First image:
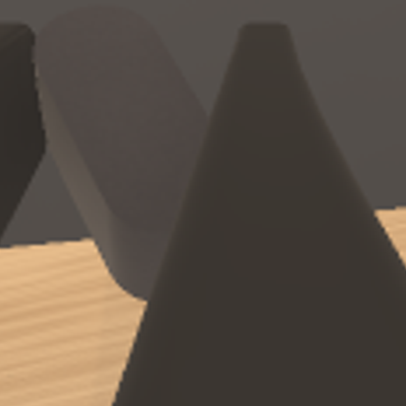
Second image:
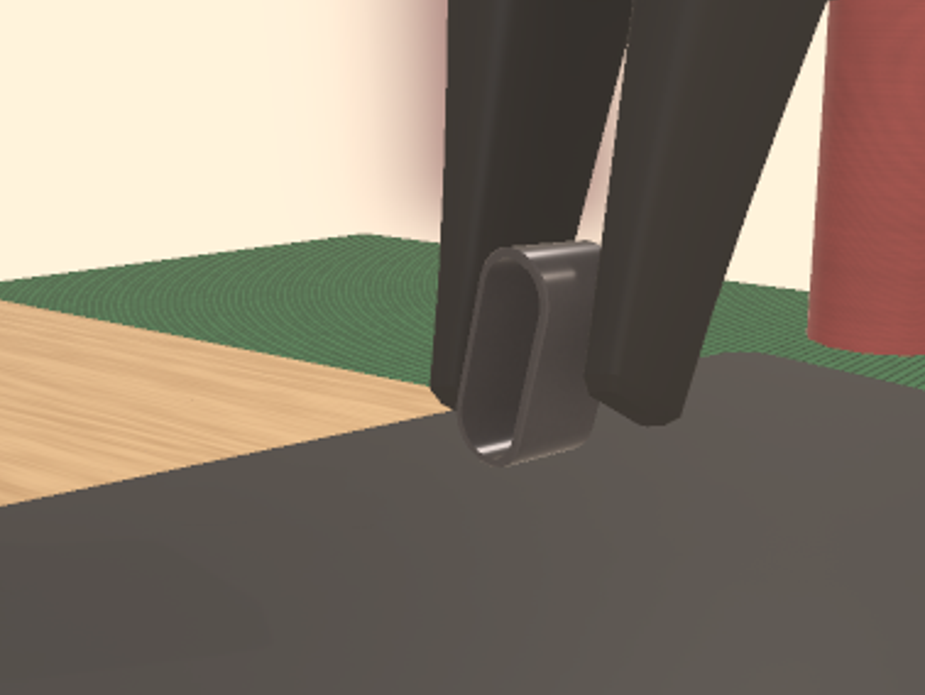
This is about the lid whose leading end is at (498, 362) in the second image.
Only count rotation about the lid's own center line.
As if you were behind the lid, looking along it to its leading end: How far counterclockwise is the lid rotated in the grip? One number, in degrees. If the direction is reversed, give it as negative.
+30
